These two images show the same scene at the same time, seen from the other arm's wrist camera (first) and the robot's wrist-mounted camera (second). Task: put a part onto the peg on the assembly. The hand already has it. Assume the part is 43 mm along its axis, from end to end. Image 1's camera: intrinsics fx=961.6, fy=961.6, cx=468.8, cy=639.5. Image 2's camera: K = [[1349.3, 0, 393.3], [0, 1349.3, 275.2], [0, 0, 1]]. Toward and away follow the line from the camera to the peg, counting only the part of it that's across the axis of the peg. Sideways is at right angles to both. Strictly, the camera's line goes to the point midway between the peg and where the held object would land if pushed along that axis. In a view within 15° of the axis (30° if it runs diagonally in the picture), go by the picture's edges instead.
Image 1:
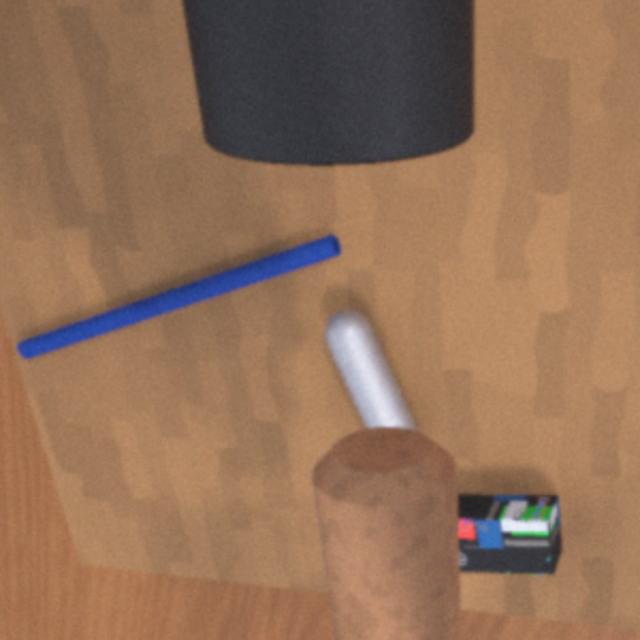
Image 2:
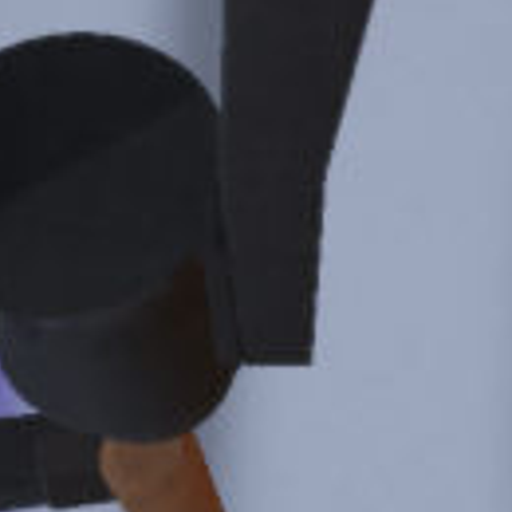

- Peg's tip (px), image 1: (382, 448)
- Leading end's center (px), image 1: (341, 135)
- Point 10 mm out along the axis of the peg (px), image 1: (373, 335)
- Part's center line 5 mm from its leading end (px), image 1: (334, 58)
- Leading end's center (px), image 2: (148, 359)
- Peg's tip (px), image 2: (147, 450)
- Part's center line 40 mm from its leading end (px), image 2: (71, 182)
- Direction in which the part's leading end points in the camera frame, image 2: [0.00, 0.43, 0.90]
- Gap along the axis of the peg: 23.8 mm
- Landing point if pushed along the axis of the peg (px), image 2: (178, 432)
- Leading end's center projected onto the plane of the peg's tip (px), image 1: (368, 427)

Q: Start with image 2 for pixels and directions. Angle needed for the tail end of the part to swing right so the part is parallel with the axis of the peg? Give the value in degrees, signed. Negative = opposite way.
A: 0.6

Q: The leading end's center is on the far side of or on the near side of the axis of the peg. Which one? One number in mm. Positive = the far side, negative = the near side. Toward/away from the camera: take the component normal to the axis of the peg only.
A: 0.5

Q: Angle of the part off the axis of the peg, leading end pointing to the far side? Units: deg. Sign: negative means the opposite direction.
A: 0.7

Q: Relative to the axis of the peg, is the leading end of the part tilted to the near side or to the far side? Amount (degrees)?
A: Far side, 0.7°
